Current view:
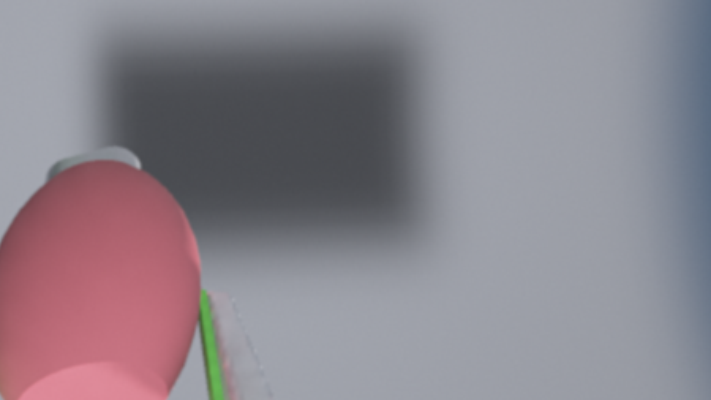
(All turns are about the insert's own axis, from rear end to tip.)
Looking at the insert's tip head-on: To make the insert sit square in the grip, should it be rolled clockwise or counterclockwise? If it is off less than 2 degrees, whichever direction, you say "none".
Counterclockwise

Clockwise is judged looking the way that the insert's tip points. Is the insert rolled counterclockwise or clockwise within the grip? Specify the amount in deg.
Counterclockwise, 15 degrees

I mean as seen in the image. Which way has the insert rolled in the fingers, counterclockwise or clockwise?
Counterclockwise

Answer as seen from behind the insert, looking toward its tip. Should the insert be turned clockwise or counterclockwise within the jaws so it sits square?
Clockwise
